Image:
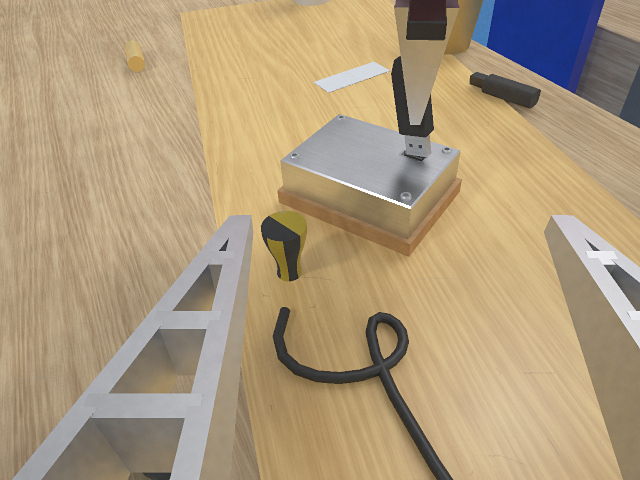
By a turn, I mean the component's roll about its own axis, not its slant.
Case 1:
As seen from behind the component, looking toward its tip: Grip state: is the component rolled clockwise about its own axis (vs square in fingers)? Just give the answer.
Yes
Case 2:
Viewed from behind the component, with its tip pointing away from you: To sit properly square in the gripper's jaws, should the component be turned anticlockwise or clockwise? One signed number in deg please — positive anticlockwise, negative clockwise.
+27
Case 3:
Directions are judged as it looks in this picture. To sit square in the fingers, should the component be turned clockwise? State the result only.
No
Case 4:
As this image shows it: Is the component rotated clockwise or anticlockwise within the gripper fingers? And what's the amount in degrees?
27° clockwise
